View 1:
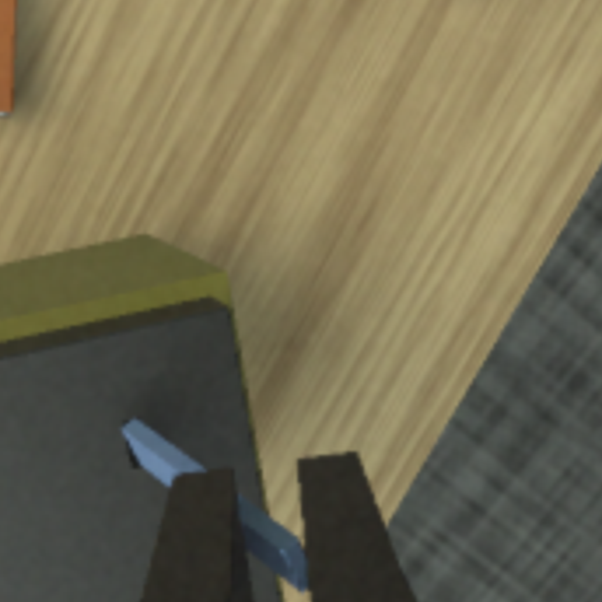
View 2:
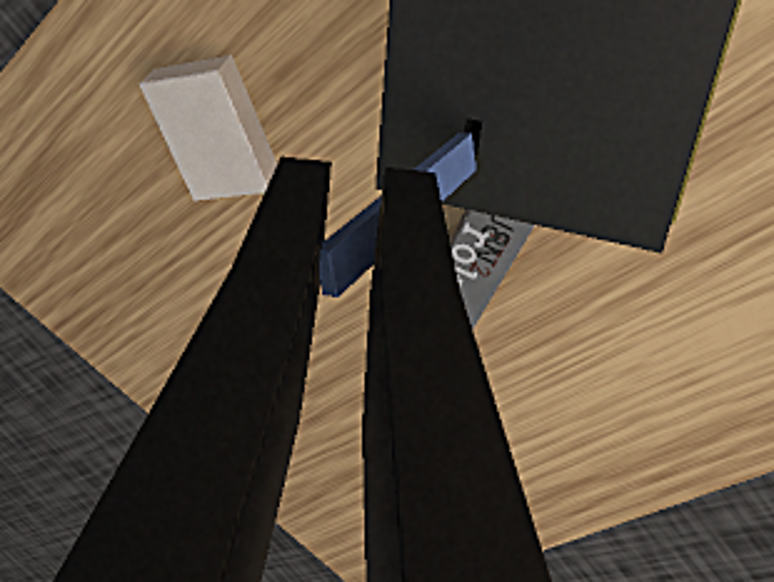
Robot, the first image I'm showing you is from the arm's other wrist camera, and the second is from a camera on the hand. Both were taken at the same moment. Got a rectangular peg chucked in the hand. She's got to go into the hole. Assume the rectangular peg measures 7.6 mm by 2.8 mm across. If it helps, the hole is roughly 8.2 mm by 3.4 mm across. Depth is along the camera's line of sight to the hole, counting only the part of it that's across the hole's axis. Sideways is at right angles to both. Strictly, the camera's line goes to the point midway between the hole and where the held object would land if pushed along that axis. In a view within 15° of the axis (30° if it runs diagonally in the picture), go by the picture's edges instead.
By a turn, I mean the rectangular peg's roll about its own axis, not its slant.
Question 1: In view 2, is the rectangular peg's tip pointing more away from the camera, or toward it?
Away
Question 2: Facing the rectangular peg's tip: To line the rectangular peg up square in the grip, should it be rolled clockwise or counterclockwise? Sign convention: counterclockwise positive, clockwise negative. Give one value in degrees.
+16.3
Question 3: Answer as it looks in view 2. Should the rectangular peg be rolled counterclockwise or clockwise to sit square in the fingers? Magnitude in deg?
16.3 degrees clockwise
